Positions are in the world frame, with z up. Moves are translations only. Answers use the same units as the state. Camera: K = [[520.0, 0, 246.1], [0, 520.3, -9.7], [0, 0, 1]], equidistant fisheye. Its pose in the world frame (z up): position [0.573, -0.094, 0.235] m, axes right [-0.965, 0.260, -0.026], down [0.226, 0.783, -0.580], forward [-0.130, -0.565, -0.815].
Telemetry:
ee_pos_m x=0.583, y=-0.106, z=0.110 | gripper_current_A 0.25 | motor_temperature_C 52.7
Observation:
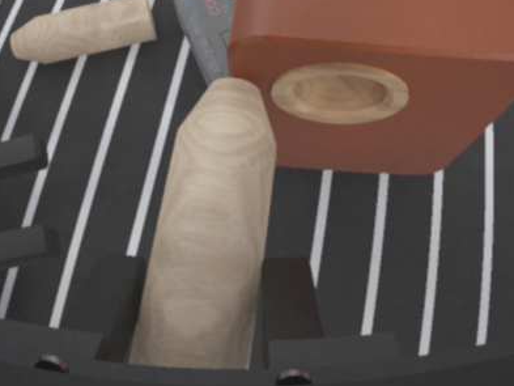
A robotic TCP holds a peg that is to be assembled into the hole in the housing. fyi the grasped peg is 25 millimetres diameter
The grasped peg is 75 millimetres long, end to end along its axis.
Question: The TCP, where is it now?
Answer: x=0.583, y=-0.106, z=0.110
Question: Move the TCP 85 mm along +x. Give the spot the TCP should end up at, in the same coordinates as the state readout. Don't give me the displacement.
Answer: x=0.668, y=-0.106, z=0.110
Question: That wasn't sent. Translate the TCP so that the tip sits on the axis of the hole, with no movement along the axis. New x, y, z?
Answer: x=0.557, y=-0.096, z=0.109
